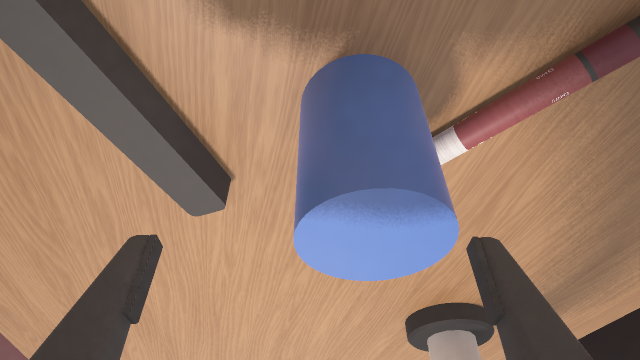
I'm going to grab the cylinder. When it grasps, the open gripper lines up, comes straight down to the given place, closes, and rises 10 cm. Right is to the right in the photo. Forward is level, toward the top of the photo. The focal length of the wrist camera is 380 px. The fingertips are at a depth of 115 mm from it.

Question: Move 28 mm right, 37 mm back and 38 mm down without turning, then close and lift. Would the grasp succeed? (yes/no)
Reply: yes
